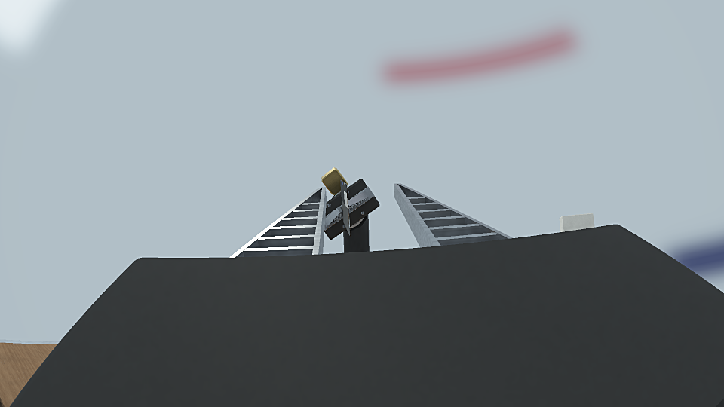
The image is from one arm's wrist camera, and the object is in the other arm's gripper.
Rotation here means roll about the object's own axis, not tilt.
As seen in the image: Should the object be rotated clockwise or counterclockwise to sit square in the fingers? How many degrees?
Counterclockwise, 31°
